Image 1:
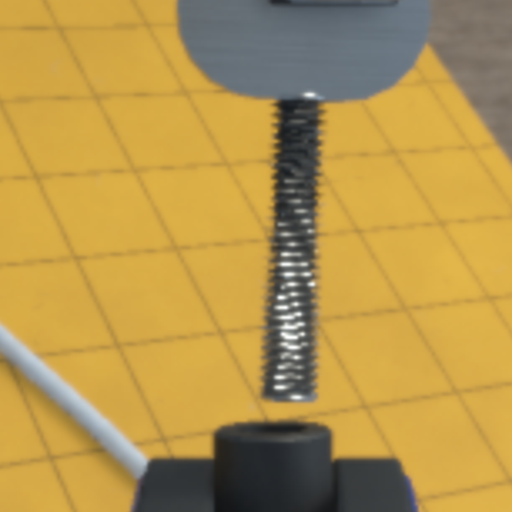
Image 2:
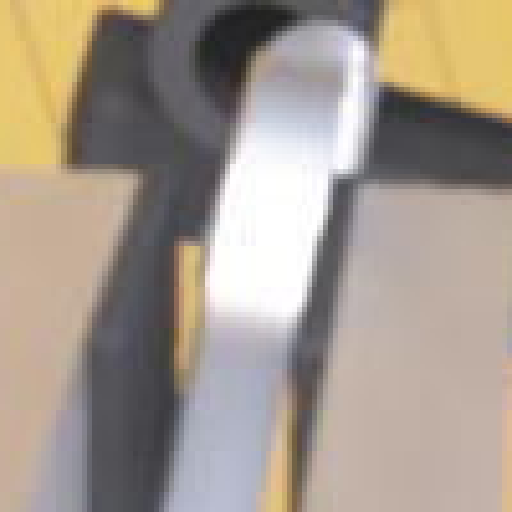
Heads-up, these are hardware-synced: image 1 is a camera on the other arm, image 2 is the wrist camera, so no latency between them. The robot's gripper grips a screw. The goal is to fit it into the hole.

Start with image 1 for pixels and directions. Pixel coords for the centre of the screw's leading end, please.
[288, 399]
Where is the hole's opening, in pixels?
[272, 428]
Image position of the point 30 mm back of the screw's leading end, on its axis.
[299, 90]
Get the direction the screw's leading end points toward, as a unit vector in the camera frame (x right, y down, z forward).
[-0.04, 1.00, 0.03]
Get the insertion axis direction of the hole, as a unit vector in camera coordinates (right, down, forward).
[0.01, 1.00, 0.05]
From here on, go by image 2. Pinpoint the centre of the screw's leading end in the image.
[319, 76]
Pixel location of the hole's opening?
[259, 62]
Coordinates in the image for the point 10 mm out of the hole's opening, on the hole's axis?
[239, 132]
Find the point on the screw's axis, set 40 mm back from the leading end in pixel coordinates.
[238, 379]
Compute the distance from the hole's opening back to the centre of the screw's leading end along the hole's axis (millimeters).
3.3 mm
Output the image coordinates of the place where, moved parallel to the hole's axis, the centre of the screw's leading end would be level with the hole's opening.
[324, 54]
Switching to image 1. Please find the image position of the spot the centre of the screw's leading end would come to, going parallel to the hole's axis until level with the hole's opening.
[288, 433]
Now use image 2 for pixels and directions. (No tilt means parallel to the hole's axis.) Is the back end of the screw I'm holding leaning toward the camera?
Yes.
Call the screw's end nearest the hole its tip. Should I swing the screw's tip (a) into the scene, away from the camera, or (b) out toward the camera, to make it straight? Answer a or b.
b
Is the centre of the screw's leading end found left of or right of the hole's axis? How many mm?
right, 3.2 mm
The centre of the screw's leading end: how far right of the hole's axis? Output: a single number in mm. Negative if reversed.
3.2
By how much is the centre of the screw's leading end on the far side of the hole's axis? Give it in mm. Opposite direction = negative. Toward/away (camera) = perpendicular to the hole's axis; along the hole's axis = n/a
-1.3
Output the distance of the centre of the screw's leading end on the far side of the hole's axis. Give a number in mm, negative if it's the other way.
-1.3
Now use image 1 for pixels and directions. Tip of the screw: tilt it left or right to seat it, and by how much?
Right by 3°
